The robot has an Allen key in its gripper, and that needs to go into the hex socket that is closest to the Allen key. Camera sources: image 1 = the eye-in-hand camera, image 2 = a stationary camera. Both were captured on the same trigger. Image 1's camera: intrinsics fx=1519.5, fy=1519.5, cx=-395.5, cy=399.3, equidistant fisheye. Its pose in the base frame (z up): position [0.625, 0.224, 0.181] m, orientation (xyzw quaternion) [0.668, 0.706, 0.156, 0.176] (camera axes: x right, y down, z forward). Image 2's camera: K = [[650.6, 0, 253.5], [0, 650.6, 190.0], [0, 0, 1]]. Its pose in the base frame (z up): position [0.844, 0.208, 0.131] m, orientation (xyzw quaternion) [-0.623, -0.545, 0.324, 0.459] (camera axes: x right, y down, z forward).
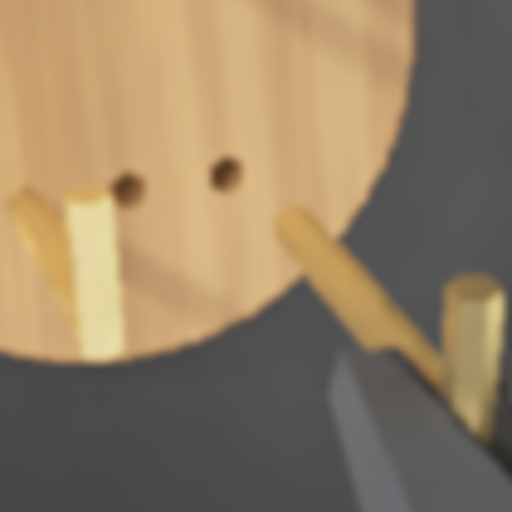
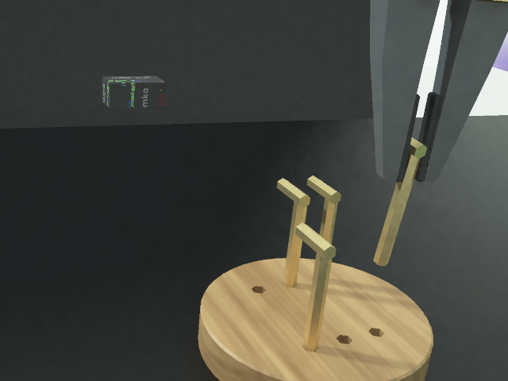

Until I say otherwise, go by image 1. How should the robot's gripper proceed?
Tilt the Allen key's rear end 3° to the left and 5° toward the top of the picture, pivoting on its leading end. Move the Allen key 1.7 mm to the right and 3.1 mm toward the bottom of the picture. Then slide it straight in.
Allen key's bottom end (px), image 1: (290, 222)
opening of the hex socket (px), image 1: (227, 175)
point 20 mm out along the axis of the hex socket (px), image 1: (285, 234)
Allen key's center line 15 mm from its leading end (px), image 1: (348, 289)
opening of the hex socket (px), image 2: (376, 332)
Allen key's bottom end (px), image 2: (380, 262)
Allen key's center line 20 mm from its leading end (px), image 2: (397, 207)
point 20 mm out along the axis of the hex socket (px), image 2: (386, 279)
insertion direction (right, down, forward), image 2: [-0.10, 0.92, 0.37]
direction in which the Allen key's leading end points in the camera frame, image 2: [-0.17, 0.89, 0.43]
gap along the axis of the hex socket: 24.5 mm
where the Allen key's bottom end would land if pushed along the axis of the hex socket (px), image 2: (367, 327)
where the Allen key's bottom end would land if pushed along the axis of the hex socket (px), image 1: (217, 150)

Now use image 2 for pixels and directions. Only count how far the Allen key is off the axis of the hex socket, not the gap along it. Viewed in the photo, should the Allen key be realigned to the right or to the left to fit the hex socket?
Right

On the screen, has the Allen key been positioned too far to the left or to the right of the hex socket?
It has been positioned too far to the left.

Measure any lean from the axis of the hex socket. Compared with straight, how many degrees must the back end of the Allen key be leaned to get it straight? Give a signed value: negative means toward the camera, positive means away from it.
+3°

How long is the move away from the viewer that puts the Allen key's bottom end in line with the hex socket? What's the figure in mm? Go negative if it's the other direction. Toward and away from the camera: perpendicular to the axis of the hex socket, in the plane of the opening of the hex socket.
-1.8
